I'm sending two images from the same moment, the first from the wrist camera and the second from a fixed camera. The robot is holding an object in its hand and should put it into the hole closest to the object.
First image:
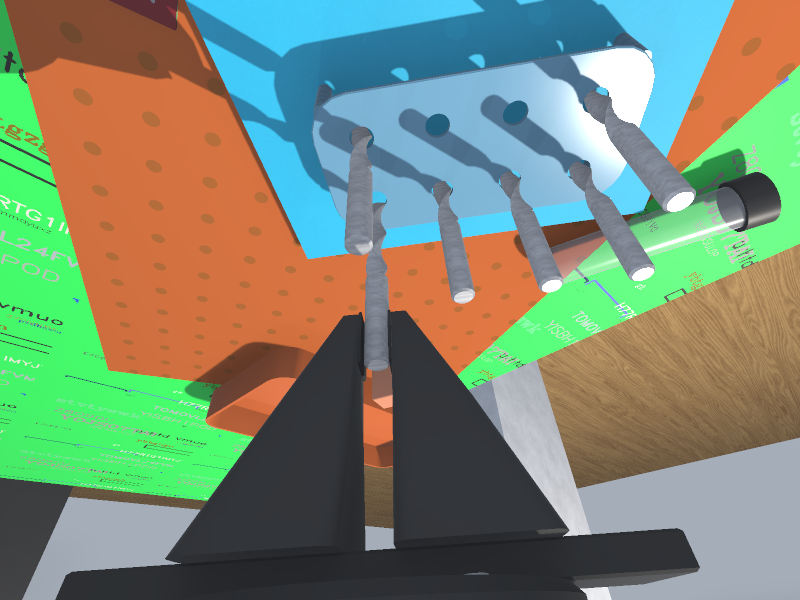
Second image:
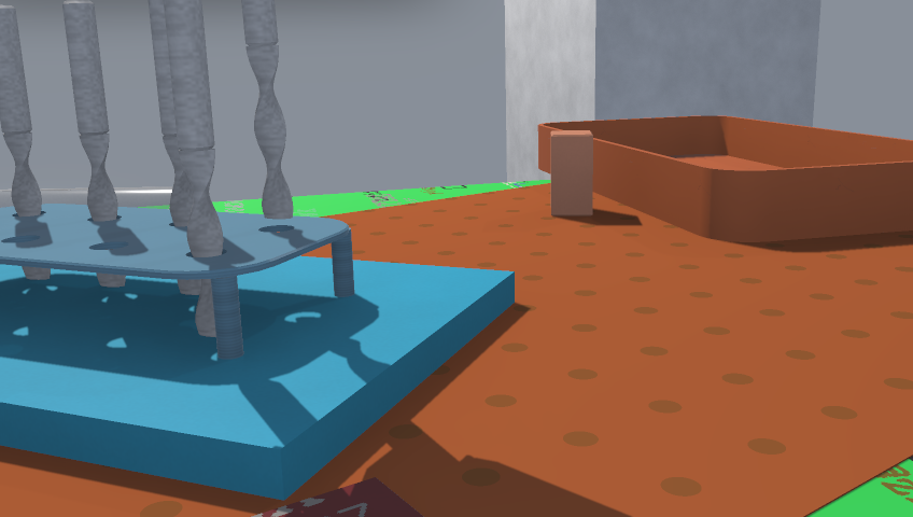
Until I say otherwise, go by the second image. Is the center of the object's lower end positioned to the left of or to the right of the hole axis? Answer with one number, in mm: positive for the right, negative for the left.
0.7

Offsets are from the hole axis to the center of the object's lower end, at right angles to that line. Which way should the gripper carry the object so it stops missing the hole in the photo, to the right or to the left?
It should carry it to the left.

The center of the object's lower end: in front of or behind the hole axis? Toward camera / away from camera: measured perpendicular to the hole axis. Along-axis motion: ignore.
Behind

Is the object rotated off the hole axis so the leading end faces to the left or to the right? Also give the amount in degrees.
Right, 1°

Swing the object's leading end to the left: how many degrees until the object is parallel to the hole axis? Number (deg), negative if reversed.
1

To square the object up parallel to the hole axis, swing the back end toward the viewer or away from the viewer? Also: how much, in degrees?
Away, 2°
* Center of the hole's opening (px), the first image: (376, 200)
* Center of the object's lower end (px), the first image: (376, 206)
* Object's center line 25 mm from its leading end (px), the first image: (376, 248)
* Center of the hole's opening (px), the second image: (276, 228)
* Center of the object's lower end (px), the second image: (278, 217)
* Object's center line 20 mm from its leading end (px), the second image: (270, 132)
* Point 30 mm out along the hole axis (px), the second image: (266, 99)
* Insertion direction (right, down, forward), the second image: [0.03, 0.97, 0.23]
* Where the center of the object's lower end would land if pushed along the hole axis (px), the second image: (279, 227)
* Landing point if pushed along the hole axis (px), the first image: (376, 202)

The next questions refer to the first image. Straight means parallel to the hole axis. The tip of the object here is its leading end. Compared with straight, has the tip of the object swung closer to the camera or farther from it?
farther

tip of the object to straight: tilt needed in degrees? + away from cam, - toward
-2°
